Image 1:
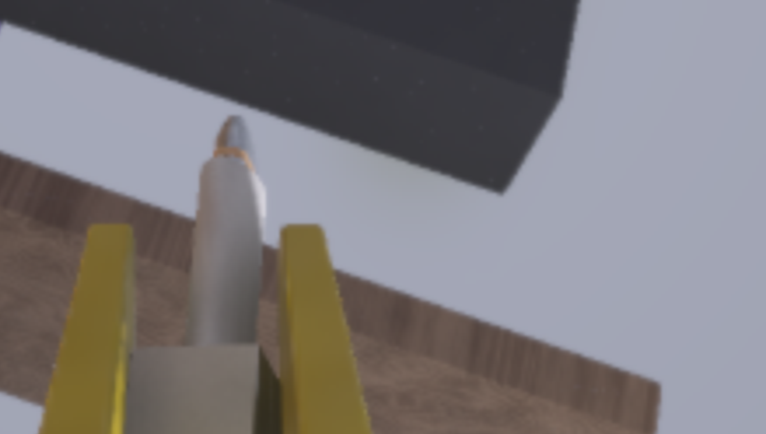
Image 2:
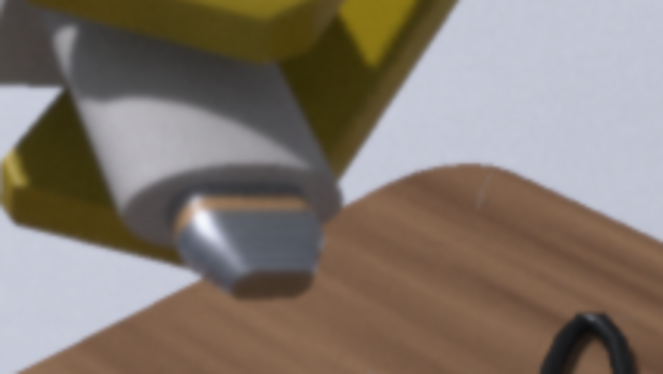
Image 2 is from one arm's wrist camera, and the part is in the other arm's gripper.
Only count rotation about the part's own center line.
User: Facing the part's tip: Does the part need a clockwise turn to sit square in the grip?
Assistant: No
